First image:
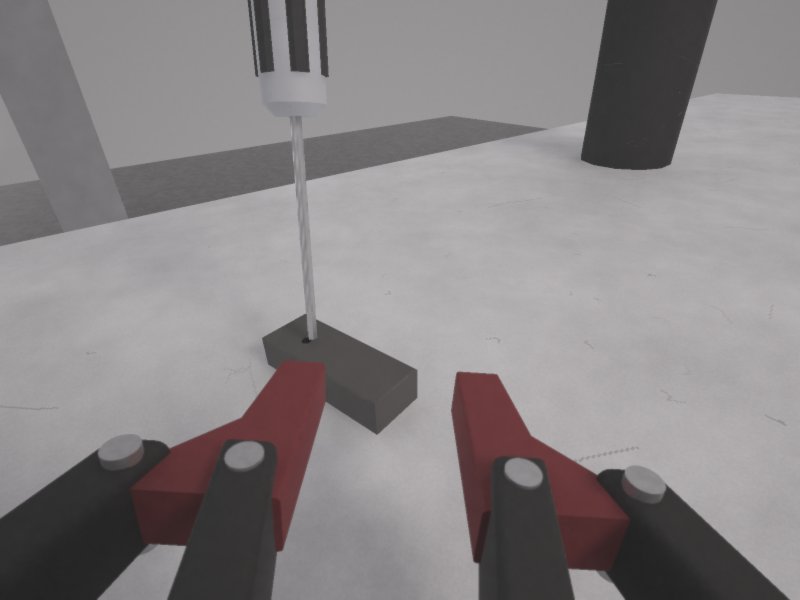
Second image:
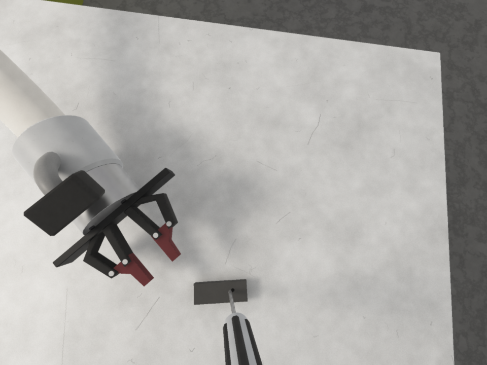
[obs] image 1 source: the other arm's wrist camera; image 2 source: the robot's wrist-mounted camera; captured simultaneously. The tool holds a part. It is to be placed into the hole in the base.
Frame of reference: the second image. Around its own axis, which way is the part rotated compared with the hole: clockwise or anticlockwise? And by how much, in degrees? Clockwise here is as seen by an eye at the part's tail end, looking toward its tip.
Hard to tell from this view: somewhere between 24 degrees clockwise and 10 degrees anticlockwise. I'd look again from closer, or from another side.
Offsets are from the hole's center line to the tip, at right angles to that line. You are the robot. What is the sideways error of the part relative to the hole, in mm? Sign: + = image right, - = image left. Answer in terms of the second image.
-2.8 mm
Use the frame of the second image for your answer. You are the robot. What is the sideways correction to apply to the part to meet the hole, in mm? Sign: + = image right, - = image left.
+2.8 mm
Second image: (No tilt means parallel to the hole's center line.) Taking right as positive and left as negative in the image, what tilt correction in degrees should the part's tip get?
6°
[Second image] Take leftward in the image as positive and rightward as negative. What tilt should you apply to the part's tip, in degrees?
-6°
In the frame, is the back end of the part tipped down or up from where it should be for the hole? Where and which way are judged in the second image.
down
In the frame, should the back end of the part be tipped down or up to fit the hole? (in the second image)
up
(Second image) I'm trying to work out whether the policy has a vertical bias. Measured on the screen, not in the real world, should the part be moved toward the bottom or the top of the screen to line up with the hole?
Top
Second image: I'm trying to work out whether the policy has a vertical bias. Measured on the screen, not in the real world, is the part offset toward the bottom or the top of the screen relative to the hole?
Bottom
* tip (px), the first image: (312, 338)
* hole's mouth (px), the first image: (306, 340)
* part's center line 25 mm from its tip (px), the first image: (307, 266)
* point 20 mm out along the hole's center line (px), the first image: (297, 289)
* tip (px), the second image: (229, 291)
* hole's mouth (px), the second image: (232, 290)
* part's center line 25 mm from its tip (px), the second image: (231, 300)
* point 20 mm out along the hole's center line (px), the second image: (231, 293)
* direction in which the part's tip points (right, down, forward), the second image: [-0.12, 0.09, 0.99]
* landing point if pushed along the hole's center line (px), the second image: (230, 291)
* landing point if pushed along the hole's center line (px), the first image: (313, 342)
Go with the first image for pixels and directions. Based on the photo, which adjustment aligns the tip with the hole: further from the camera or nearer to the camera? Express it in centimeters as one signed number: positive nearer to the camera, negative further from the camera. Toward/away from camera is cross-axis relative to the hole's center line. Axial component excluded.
-0.19
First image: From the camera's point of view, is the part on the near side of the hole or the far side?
The near side.
